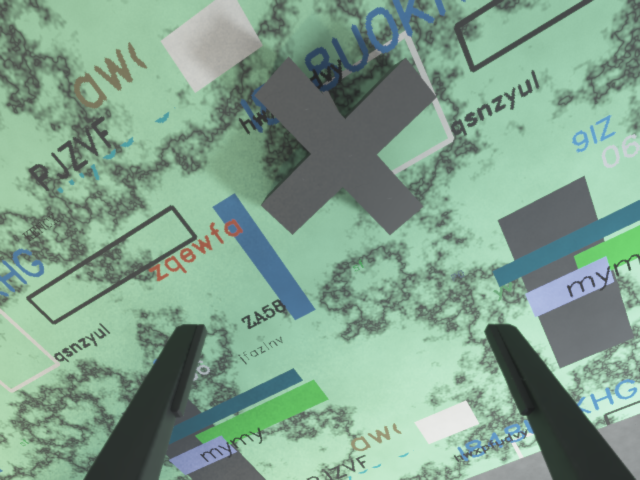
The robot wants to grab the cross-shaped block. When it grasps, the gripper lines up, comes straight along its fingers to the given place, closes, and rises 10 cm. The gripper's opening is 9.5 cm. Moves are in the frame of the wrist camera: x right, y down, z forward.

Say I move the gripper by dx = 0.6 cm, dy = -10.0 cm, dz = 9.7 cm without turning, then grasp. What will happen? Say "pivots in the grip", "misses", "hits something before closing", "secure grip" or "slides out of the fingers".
secure grip
